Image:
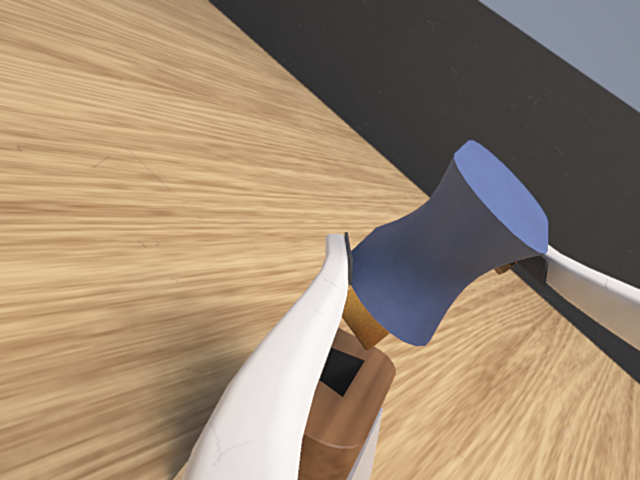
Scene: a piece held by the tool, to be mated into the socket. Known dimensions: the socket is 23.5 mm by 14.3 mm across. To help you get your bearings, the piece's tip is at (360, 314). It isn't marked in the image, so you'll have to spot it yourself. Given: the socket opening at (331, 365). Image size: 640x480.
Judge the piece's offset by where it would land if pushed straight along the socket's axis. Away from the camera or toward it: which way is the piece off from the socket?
away

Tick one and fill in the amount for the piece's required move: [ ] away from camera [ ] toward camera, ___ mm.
Toward camera, 1.8 mm

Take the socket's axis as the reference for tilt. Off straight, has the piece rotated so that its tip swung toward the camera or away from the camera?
Away from the camera

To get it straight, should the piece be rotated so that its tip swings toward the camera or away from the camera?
Toward the camera

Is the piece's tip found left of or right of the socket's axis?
Right

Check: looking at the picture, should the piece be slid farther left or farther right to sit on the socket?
Farther left

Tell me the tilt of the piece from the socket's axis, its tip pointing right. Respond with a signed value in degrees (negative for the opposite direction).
-22

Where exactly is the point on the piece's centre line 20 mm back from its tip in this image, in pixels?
(414, 268)

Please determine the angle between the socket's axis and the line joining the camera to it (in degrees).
61

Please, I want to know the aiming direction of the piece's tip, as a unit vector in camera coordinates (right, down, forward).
[-0.64, 0.63, 0.44]

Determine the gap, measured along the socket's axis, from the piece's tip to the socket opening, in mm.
16.3

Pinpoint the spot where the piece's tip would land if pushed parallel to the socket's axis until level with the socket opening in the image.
(337, 364)
